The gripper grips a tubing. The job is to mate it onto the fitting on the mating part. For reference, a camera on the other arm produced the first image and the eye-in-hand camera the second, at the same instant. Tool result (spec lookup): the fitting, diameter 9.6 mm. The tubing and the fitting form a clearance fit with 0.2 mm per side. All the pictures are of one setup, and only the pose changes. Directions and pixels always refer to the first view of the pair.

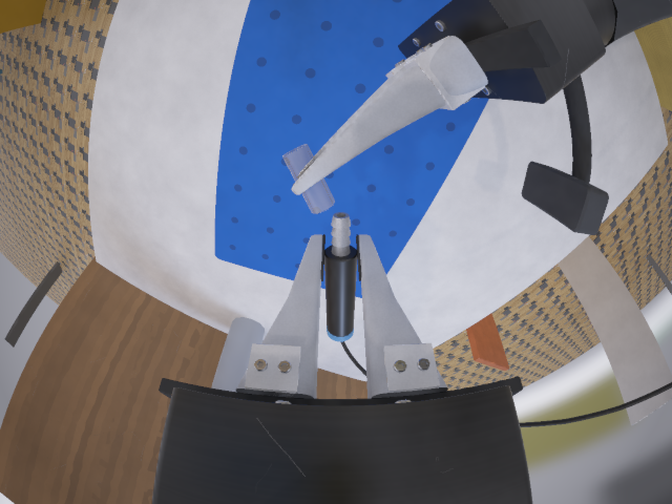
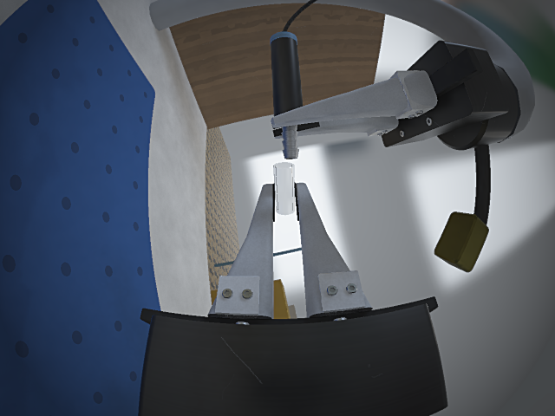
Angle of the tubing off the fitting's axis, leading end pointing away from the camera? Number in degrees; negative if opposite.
-1
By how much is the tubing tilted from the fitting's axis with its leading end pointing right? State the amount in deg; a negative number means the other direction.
24
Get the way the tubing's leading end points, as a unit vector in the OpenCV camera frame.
[0.40, 0.79, 0.46]

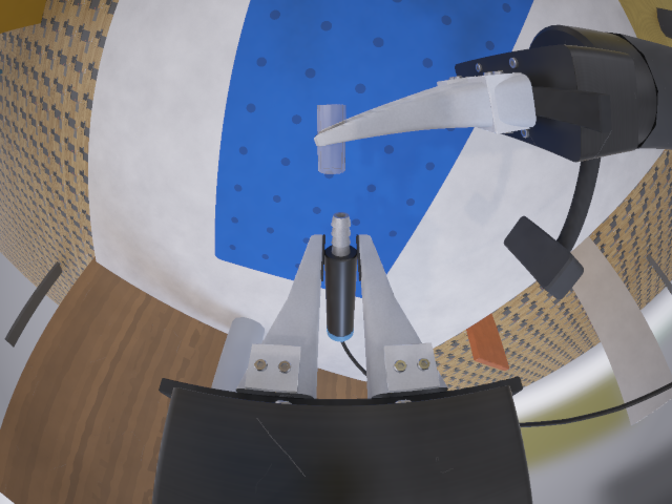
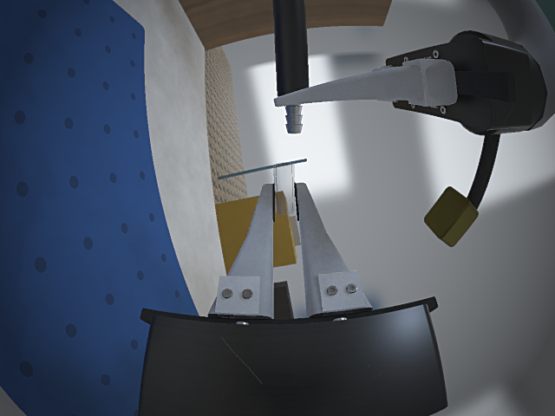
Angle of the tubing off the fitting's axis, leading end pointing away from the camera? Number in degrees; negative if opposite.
0
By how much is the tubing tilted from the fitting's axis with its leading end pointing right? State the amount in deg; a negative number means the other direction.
0
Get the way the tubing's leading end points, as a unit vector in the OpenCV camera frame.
[0.00, 0.86, 0.51]
